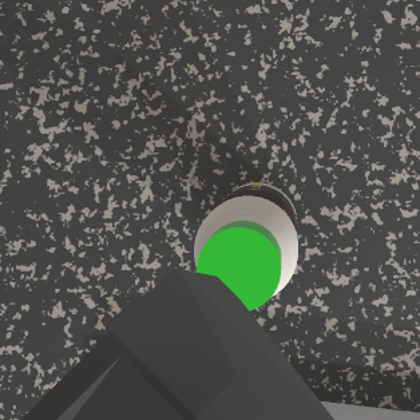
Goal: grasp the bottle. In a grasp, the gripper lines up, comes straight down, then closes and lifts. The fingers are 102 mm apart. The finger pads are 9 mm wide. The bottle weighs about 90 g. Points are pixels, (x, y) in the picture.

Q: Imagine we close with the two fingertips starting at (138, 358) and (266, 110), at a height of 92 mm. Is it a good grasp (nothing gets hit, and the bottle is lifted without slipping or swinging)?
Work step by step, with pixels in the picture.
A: Way in: clear.
The fingers overlap it by 25 mm from their tips.
They meet a corner or a slope.
That's too steep for friction to hold.
Answer: No
